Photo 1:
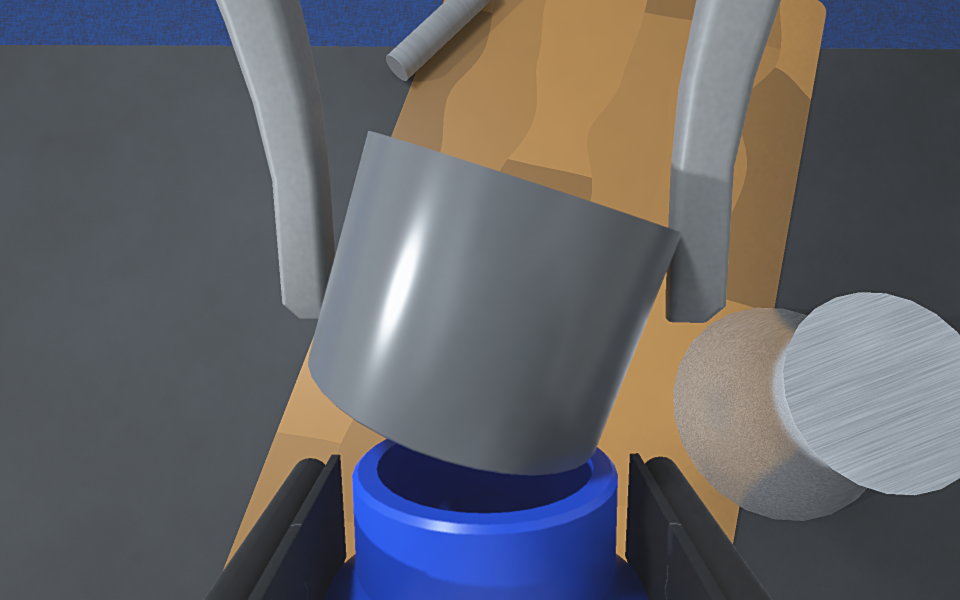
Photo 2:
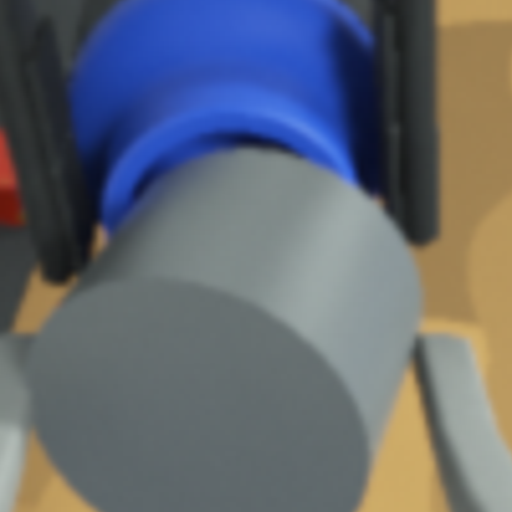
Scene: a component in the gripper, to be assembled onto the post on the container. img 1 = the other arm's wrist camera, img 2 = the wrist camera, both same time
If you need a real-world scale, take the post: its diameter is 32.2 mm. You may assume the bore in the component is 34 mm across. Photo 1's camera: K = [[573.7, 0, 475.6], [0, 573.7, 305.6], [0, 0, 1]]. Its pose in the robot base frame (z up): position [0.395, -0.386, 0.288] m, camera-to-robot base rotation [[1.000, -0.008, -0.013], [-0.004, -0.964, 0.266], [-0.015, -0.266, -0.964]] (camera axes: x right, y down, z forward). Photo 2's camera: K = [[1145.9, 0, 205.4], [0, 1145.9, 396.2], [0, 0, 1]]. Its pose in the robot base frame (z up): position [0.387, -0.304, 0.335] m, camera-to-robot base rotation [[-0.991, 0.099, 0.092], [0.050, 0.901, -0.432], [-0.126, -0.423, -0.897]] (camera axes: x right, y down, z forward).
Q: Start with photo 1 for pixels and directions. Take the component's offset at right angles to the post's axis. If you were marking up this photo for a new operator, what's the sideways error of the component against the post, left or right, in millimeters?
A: Left, 3.6 mm

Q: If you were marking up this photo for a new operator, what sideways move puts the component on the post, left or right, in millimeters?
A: Right, 3.6 mm
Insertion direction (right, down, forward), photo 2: [0.00, -0.66, 0.75]
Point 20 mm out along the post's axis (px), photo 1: (483, 300)
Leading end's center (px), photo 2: (267, 292)
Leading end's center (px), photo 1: (455, 391)
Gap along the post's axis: 7.1 mm
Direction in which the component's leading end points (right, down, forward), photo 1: [-0.30, 0.93, 0.21]
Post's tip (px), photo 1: (484, 460)
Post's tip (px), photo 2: (230, 225)
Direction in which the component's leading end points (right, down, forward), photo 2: [0.32, -0.60, 0.73]
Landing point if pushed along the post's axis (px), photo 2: (265, 259)

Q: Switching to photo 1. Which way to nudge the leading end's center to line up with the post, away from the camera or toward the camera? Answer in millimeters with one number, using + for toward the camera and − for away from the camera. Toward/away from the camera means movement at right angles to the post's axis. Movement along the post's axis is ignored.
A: 5.8

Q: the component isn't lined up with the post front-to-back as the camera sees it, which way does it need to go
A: forward, toward the camera

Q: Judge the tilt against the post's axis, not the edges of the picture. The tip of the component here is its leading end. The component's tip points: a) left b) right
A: a

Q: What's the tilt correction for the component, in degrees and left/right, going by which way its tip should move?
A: 18° right
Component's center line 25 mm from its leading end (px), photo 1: (515, 209)
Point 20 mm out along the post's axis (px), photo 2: (232, 323)

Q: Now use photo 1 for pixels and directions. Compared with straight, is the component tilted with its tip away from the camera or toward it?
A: It's tilted with its tip away from the camera.
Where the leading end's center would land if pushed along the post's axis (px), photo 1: (456, 443)
